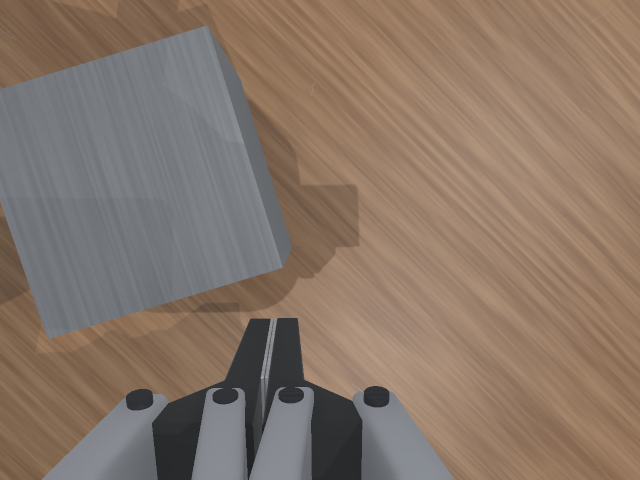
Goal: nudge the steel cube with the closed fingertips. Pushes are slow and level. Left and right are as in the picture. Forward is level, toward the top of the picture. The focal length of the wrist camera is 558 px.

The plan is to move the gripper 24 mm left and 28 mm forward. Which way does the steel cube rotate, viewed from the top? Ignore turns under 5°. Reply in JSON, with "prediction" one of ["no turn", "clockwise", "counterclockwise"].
{"prediction": "no turn"}
